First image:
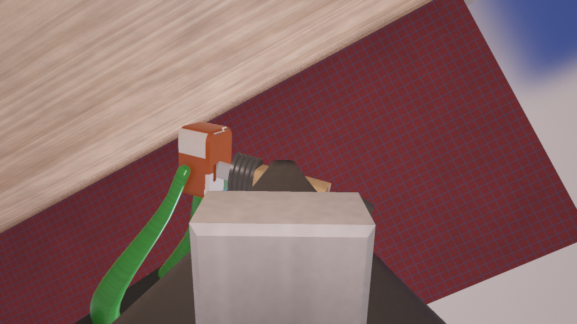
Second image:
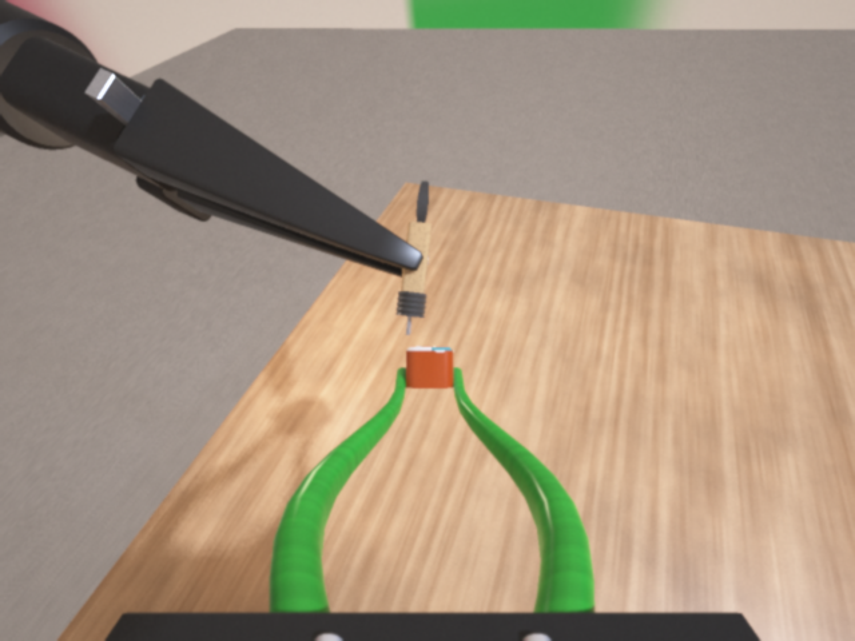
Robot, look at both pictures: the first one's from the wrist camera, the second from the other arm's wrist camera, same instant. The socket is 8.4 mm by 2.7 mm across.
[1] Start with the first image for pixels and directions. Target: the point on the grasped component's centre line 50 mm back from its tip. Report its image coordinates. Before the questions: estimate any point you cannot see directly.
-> (331, 202)
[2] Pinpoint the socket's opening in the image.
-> (215, 172)
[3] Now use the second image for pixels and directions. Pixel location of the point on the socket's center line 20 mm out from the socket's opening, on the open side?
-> (419, 300)
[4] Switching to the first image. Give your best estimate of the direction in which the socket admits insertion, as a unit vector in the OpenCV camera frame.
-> [-0.90, -0.20, 0.39]
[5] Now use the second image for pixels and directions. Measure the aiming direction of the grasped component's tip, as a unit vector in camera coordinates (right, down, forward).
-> [-0.11, 0.99, 0.03]
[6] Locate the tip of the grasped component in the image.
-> (408, 334)
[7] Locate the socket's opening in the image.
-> (419, 346)
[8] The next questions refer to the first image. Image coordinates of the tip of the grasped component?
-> (218, 169)
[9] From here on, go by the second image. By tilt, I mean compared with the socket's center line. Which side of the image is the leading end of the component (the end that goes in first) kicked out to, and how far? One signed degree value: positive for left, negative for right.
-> 6°
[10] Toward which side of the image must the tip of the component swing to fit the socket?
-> Right
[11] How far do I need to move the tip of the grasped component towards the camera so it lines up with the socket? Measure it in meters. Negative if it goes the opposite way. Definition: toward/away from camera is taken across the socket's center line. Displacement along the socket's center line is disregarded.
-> 0.0044
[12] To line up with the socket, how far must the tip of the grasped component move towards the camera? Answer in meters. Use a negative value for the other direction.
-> 0.0044
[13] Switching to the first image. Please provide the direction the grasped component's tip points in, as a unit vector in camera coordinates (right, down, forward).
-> [-0.93, -0.25, 0.26]
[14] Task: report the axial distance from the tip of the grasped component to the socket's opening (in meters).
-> 0.0053 m
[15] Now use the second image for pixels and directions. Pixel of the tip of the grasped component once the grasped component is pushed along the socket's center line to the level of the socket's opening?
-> (407, 346)
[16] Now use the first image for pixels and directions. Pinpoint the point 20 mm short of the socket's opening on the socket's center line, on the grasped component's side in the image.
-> (253, 182)
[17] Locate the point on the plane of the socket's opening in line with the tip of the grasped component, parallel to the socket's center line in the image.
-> (208, 166)
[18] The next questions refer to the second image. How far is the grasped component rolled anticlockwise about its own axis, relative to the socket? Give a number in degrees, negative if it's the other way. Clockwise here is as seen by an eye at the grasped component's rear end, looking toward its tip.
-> 0
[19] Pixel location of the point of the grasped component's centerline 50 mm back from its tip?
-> (421, 220)
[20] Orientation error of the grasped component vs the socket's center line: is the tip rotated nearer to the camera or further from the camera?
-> further
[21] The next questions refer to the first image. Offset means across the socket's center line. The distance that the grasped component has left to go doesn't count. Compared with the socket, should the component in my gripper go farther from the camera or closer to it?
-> It should go farther from the camera.
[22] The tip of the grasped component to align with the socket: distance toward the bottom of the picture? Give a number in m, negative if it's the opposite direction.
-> 0.0018
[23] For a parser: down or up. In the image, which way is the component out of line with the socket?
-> up
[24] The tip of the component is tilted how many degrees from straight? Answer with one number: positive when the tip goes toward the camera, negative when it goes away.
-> +8°
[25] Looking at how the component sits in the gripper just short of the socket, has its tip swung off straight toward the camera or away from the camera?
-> Its tip has swung 8° toward the camera.
